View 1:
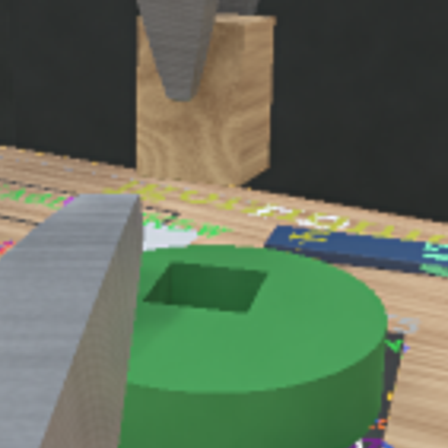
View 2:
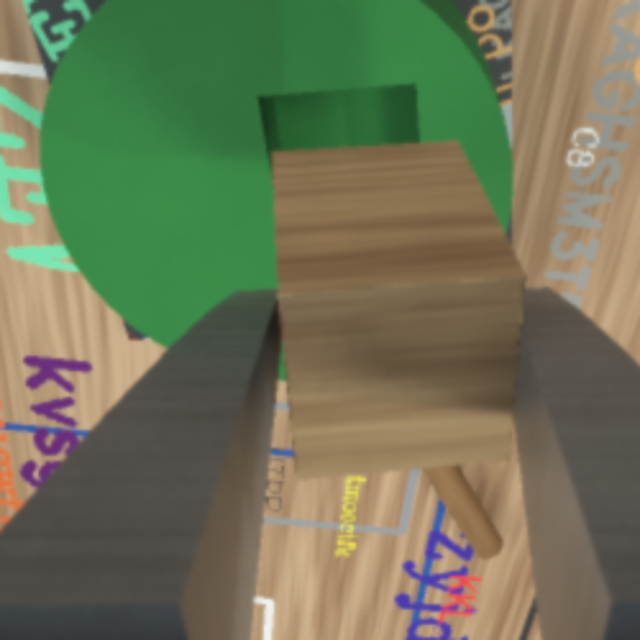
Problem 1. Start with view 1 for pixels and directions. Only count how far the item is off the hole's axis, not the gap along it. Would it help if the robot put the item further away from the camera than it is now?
No
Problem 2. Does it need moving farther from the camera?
No.
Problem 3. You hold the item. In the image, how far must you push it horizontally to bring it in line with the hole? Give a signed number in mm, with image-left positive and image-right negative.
-1.2 mm
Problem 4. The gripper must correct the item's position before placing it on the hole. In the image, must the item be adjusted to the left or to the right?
To the right
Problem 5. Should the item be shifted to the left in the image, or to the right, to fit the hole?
It should be shifted to the right.
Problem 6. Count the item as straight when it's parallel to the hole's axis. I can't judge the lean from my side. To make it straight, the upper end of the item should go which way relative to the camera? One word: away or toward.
toward
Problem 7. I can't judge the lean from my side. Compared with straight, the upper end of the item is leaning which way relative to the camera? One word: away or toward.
away
